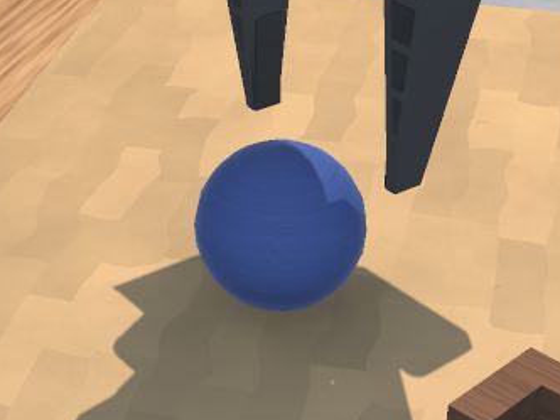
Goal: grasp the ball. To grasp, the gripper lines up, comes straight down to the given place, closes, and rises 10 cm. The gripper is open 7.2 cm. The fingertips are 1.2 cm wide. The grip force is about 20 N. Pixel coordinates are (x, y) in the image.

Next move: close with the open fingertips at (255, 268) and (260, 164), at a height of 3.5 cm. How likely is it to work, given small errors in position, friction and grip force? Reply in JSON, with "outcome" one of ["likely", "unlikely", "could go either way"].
{"outcome": "likely"}
